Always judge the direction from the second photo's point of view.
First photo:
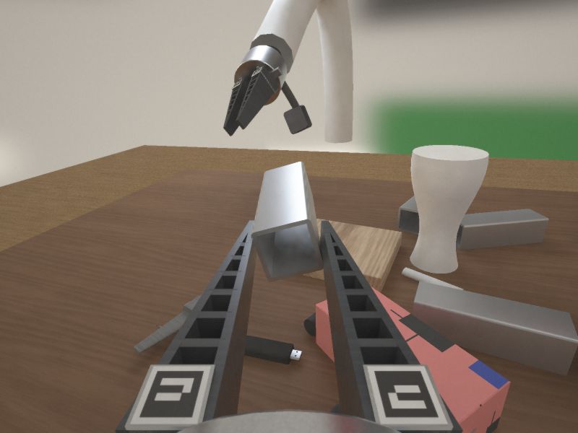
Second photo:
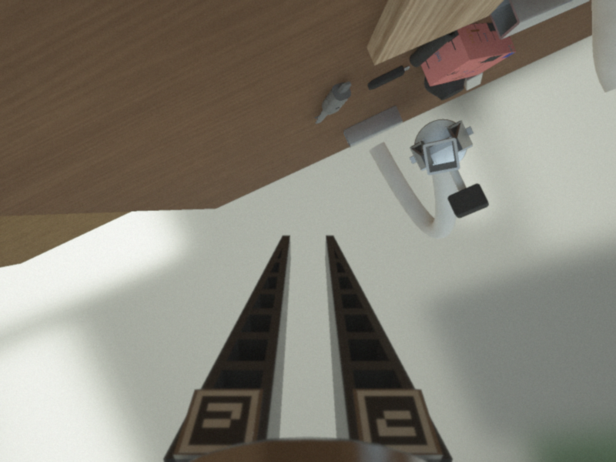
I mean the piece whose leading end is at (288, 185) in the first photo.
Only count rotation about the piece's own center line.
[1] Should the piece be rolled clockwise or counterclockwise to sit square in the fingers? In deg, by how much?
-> 16 deg counterclockwise

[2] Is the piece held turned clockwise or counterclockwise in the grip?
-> Clockwise
